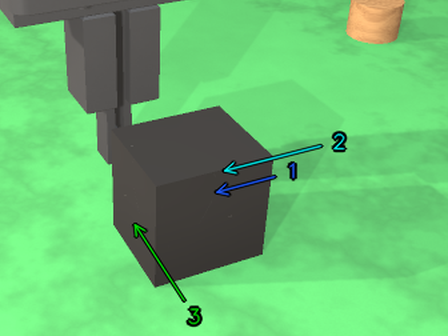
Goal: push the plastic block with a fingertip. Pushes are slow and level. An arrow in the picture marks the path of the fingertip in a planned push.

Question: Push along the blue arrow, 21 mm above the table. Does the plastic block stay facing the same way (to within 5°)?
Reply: Yes.
